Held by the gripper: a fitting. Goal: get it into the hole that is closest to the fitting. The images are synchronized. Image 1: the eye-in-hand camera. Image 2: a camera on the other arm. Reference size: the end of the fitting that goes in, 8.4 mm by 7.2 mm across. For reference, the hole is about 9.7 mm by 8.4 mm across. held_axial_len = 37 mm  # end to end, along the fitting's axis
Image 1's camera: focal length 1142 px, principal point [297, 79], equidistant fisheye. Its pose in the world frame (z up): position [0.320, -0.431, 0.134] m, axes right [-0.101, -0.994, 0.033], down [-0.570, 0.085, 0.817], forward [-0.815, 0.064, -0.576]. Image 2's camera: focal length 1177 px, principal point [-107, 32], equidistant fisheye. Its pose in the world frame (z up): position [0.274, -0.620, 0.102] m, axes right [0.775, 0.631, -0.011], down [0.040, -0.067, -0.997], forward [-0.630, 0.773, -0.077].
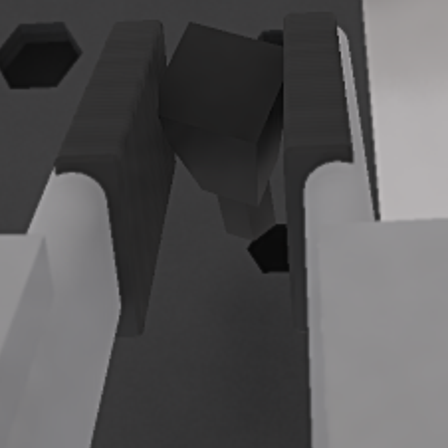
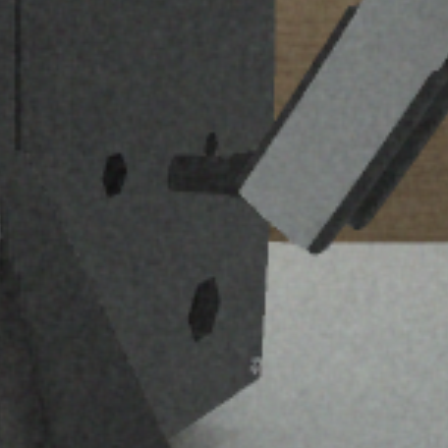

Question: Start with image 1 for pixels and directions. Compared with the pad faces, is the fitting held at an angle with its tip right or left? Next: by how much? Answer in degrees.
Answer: right, 1°
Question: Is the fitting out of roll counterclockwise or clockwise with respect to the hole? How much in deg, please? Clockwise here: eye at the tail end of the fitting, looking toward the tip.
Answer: clockwise, 22°
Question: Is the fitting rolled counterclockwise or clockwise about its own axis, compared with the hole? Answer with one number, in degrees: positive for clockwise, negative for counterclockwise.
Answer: 22
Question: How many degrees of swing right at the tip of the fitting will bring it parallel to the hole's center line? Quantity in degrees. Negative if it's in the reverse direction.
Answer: -1
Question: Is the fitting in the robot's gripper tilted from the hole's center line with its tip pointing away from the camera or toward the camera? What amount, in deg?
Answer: away, 3°
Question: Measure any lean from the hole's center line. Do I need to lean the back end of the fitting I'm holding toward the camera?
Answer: No.
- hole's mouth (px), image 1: [278, 247]
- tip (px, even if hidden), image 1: [249, 216]
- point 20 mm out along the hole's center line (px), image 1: [271, 183]
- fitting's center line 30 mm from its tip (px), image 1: [227, 110]
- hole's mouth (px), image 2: [114, 174]
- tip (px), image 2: [176, 174]
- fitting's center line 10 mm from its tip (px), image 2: [221, 177]
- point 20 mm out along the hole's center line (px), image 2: [202, 186]
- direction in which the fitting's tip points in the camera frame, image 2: [-0.74, 0.00, 0.67]
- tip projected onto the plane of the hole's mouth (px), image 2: [124, 167]
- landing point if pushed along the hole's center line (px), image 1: [254, 254]
